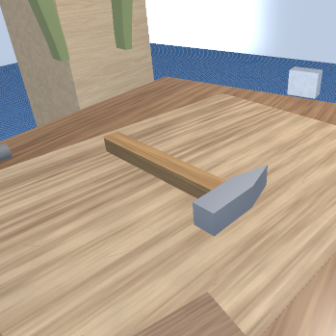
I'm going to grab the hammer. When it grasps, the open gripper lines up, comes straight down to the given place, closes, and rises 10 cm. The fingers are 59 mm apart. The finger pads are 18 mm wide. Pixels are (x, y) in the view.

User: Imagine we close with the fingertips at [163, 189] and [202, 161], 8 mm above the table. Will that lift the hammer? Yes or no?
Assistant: Yes
